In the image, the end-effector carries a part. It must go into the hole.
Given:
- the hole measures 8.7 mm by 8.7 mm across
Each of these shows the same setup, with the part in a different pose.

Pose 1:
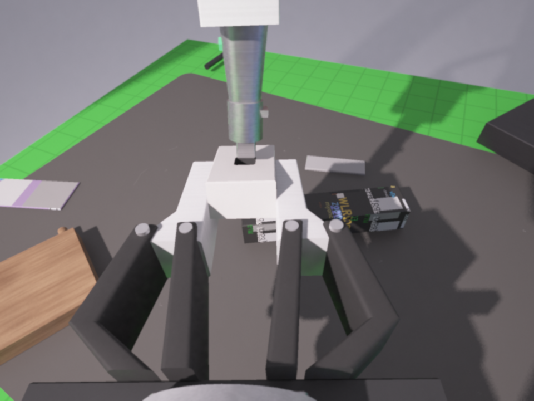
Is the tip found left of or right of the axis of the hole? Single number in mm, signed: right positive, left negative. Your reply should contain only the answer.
0.6
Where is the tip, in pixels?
(246, 154)
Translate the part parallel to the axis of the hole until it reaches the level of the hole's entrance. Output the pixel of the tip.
(246, 162)
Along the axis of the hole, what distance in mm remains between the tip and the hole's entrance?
3.7 mm

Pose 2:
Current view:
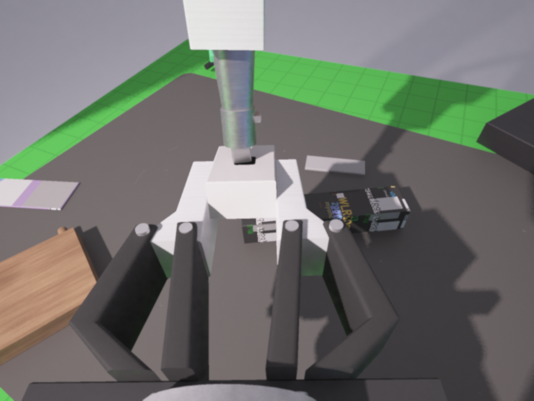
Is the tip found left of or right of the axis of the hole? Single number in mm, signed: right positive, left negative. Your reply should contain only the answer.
-1.6
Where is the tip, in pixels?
(241, 159)
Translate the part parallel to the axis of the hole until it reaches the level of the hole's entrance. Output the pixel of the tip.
(241, 159)
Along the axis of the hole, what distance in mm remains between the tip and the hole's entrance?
0.1 mm

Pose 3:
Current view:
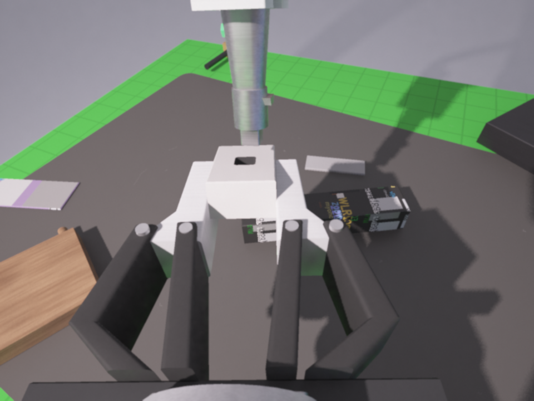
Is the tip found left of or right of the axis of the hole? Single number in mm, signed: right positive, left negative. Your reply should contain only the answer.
3.4
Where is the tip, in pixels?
(252, 142)
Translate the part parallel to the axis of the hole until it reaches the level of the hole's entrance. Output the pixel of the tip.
(253, 160)
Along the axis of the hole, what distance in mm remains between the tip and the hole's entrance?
7.9 mm

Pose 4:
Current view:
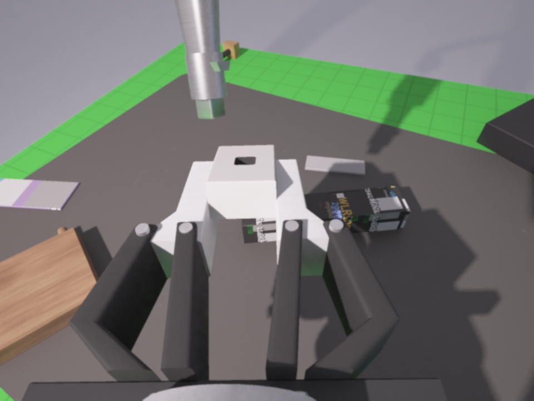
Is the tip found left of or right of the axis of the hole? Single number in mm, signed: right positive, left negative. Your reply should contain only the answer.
-11.5
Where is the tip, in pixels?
(211, 117)
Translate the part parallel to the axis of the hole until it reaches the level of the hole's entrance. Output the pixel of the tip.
(217, 167)
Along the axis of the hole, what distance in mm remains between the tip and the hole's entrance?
20.4 mm

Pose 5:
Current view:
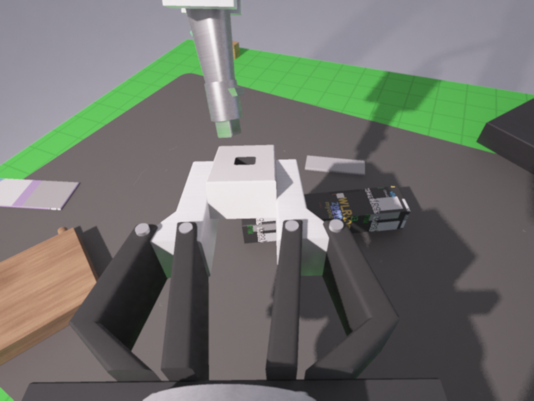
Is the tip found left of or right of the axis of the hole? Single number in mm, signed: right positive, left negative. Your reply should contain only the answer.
-5.6
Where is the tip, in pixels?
(229, 135)
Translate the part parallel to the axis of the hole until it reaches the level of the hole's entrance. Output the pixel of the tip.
(231, 155)
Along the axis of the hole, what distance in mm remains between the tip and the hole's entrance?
8.9 mm

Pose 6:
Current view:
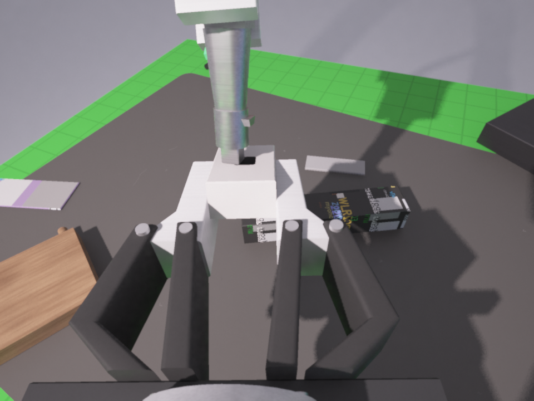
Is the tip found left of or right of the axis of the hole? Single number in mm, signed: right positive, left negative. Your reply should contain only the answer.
-5.0
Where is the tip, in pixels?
(233, 160)
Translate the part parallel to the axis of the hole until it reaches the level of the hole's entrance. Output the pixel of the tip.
(233, 161)
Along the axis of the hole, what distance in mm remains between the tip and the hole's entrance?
0.4 mm

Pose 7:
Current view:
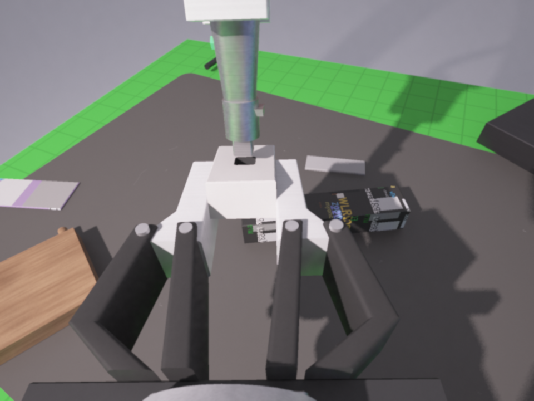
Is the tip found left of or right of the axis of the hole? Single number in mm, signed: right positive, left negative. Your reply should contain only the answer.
-0.2
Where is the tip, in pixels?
(244, 152)
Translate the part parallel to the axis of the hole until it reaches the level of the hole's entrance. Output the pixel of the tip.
(244, 162)
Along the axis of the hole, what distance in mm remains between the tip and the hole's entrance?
4.4 mm

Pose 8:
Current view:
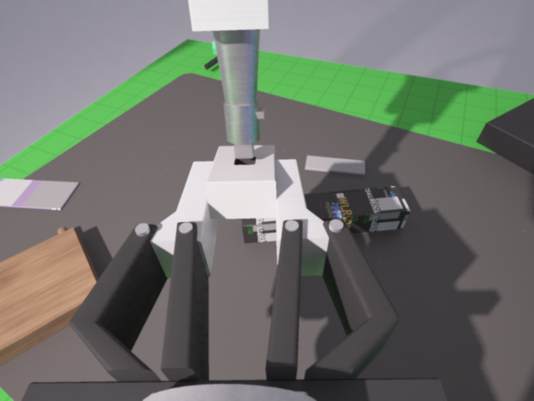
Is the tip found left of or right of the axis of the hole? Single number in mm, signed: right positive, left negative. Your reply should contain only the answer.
0.0
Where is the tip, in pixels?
(244, 155)
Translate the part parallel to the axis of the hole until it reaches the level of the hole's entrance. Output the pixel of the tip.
(245, 160)
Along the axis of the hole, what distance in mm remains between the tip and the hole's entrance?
2.5 mm
